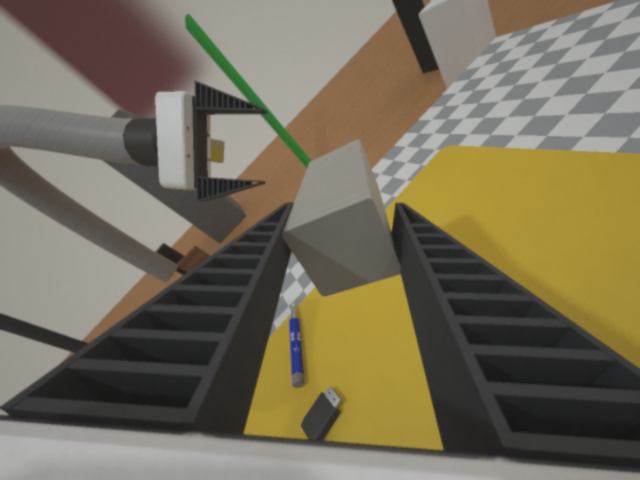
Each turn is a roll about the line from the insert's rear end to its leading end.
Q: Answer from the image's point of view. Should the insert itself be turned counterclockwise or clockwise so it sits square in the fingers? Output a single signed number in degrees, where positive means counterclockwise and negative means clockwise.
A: -24

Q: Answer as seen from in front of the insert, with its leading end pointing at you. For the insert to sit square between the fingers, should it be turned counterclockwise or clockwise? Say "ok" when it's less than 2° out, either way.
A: counterclockwise

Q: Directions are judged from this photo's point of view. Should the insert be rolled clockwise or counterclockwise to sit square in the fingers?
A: clockwise
